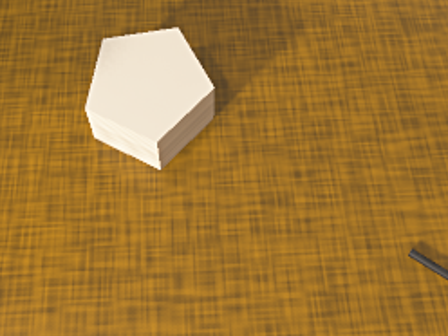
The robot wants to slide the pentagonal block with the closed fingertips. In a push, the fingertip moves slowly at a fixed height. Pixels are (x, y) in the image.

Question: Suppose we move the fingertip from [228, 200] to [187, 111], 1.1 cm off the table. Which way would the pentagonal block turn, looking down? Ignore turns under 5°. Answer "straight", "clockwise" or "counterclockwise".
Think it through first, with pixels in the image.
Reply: In the image, it goes mostly up.
The center of mass is at [149, 95]. Projected to the push's height, it's at [150, 99].
The push's line passes right of the center of mass.
Pushing up, right of the center of mass, turns it counterclockwise.
Answer: counterclockwise
